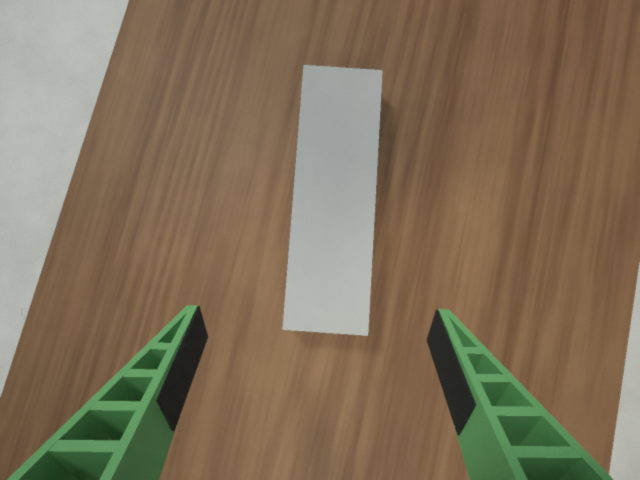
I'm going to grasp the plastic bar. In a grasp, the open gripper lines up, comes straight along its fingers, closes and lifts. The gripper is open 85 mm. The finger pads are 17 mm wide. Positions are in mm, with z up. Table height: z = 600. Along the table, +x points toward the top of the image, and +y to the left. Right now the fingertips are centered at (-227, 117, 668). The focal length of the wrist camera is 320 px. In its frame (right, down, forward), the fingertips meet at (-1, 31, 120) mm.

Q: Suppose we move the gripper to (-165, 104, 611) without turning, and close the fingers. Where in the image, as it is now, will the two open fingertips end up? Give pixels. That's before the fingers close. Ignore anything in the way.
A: (266, 195) and (415, 198)

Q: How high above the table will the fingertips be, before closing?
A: 11 mm

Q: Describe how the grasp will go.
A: It's held firmly, and lifts cleanly.

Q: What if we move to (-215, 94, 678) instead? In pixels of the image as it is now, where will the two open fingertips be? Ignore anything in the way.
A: (262, 292) and (504, 295)

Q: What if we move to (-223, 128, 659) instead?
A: (187, 308) and (397, 311)
